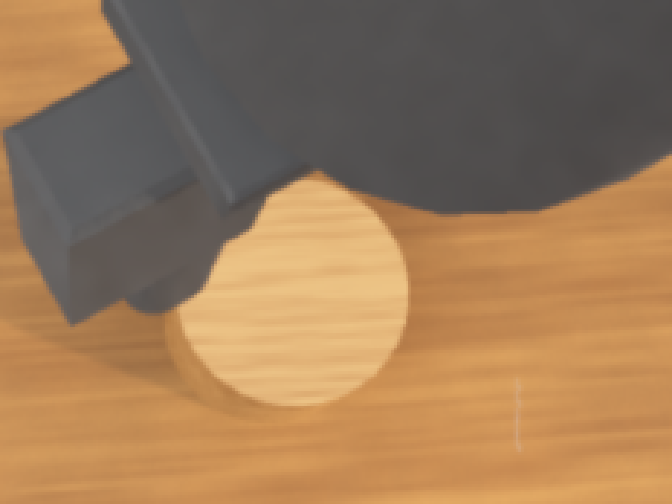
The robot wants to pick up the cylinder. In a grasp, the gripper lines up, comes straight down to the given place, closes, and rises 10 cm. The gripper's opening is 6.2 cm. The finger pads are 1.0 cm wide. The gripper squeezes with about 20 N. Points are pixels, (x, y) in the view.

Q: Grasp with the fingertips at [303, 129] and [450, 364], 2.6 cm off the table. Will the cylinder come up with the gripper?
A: No
